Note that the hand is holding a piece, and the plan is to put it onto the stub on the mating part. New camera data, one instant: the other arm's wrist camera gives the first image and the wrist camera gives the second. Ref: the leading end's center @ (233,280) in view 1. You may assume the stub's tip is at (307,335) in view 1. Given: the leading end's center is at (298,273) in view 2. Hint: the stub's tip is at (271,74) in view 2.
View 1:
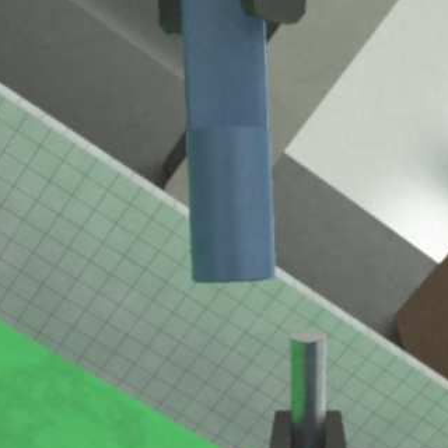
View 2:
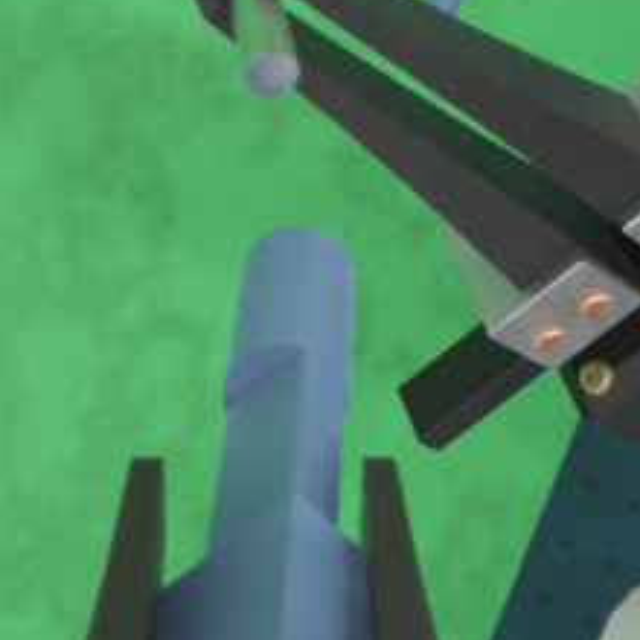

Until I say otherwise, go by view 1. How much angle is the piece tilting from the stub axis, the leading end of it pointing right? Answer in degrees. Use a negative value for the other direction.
1.5
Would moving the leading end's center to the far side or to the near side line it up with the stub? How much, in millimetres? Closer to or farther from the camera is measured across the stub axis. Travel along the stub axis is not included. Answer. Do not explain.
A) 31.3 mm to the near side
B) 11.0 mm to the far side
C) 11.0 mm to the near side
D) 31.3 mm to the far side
B
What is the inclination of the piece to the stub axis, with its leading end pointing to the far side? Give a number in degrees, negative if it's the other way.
-14.3
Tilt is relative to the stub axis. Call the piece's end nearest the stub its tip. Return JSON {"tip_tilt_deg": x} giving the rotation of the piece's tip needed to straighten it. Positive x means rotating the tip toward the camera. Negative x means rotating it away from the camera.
{"tip_tilt_deg": -14.3}
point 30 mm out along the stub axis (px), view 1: (307,135)
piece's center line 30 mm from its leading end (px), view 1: (225,53)
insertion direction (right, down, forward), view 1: [0.00, 0.97, 0.25]
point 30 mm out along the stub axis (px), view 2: (319,279)
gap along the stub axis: 12.3 mm
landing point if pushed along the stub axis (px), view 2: (281,194)
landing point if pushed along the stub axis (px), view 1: (236,366)
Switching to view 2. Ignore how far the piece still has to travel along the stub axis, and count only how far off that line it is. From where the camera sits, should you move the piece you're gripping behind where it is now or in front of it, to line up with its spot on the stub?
In front
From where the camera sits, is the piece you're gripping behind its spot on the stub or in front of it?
Behind
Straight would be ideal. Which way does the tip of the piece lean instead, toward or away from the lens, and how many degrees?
Away from the lens, 10.6°
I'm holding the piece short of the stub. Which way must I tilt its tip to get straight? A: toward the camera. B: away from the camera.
A
